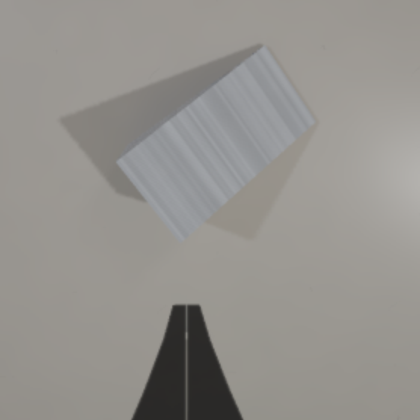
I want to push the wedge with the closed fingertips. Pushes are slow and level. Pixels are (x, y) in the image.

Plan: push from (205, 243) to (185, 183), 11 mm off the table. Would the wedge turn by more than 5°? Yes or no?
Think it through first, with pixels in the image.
In the image, it goes mostly up.
The center of mass is at (202, 151).
The push's line passes left of the center of mass.
Pushing up, left of the center of mass, turns it clockwise.
Answer: Yes
